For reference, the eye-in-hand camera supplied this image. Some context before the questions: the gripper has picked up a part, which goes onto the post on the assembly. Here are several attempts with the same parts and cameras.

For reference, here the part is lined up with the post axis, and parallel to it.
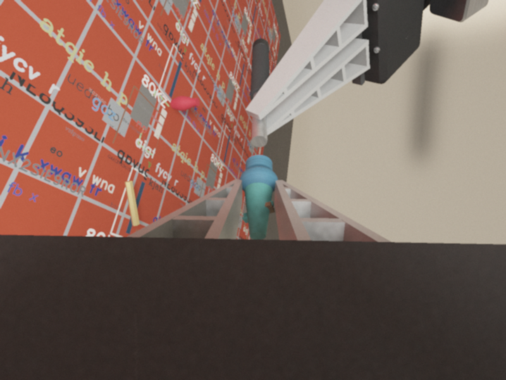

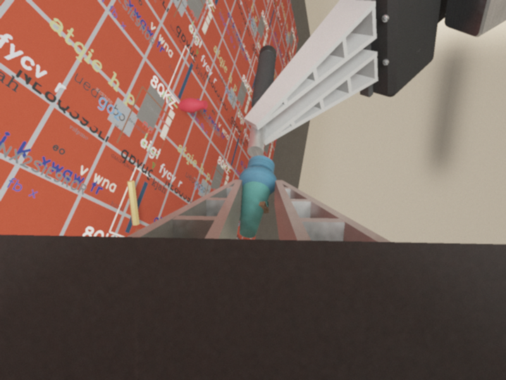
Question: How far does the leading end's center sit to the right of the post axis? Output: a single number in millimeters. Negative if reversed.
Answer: +5.0
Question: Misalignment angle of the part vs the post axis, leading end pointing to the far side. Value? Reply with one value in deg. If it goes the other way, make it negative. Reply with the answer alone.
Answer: +2
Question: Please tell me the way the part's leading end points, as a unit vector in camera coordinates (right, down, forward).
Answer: [0.16, -0.77, 0.62]

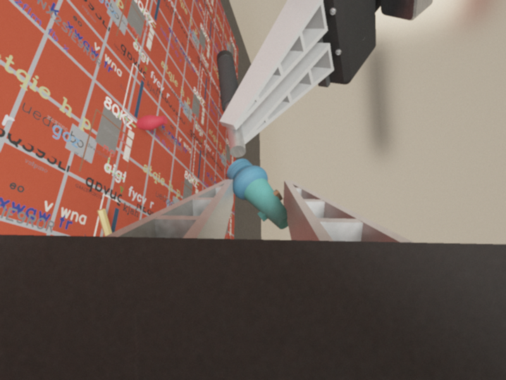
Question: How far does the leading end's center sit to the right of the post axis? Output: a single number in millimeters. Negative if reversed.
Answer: -1.2
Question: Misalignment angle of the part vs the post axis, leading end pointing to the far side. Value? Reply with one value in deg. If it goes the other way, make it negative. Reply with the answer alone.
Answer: +5
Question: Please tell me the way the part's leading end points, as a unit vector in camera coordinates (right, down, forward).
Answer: [-0.52, -0.60, 0.61]

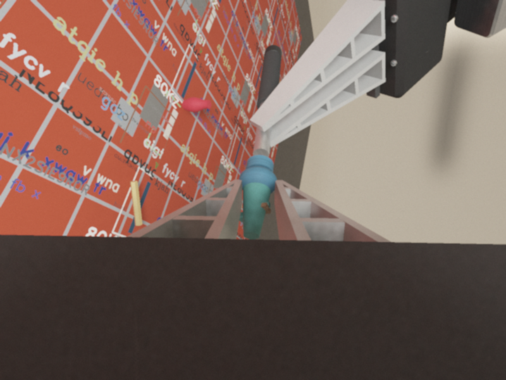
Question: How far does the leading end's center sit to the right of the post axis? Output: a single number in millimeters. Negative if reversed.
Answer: +0.2
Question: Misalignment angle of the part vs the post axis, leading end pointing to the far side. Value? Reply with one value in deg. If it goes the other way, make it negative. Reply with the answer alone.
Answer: 0
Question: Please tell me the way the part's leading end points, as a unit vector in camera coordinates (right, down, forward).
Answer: [0.11, -0.81, 0.58]
